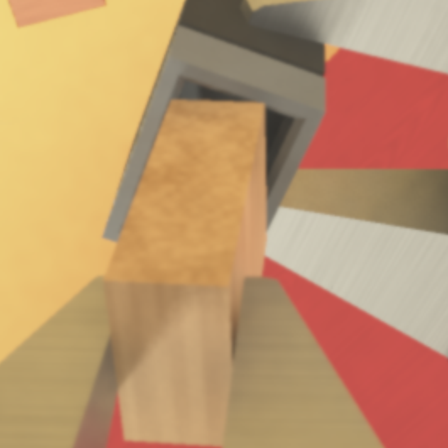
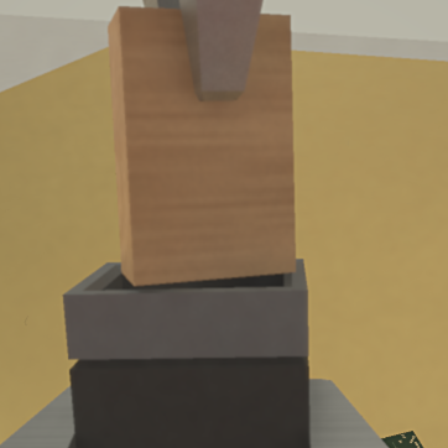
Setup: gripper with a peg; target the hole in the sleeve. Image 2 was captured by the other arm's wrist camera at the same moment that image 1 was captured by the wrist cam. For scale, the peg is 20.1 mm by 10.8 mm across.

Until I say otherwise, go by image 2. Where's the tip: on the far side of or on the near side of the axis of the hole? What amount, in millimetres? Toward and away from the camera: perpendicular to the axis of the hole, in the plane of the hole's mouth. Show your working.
Image 2: tip at (207, 272), hole at (195, 274)
Image 1: tip at (220, 173), hole at (208, 177)
Let g be the gap along the axis, d the offset away from image 2's camera, and s the offset to the right in image 2
s ≈ 1.5 mm
In image 2 it looks 0.3 mm out along the axis: 0.98 g + 0.21 d = 0.3
In image 1 it looks 1.4 mm across the axis (right is positive): -1.0 d + 0.05 s = 1.4
Solving: g = 0.6 mm, d = -1.3 mm
Answer: 1.3 mm to the near side
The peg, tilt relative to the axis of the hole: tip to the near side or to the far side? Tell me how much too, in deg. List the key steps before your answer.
If it were straight, the peg would be seen about 78° from end-on
It's seen about 81° from end-on
Its back end leans 81 - 78 = 3° to the far side, so its tip points to the near side
Answer: 3° to the near side
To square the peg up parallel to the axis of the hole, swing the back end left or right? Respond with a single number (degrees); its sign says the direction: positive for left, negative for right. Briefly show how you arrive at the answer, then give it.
Tip at (207, 272)
20 mm back along its center line: (200, 111)
If it were straight, that would be at (199, 111)
The difference has a component of 0.9 px right
At about 8.19 px/mm, that's 0.9 / 8.19 = 0.1 mm
Its back end leans asin(0.1 / 20) = 0° that way
Answer: 0
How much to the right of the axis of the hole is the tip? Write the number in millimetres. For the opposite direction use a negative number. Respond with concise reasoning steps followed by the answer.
Tip at (207, 272), hole at (195, 274)
Gap along the axis ≈ 0.6 mm
Pushed straight in, it lands at (207, 276)
Its miss has a component of 11.5 px right
Scale that way ≈ 7.82 px/mm
Offset = 11.5 / 7.82 = 1.5 mm
Answer: 1.5
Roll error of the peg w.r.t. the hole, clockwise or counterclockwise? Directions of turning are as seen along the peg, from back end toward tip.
Counterclockwise
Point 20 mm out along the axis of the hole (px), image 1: (187, 293)
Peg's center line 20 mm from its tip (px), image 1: (193, 286)
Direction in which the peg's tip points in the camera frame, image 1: [0.08, -0.49, 0.87]
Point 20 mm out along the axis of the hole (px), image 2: (187, 116)
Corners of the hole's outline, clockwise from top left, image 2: (92, 288), (121, 266), (284, 262), (283, 285)
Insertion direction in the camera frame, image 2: [0.03, 0.98, 0.18]
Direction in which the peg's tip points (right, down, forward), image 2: [0.03, 0.99, 0.14]
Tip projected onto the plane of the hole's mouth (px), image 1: (221, 170)
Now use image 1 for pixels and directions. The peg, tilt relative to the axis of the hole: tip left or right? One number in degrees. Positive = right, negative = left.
3
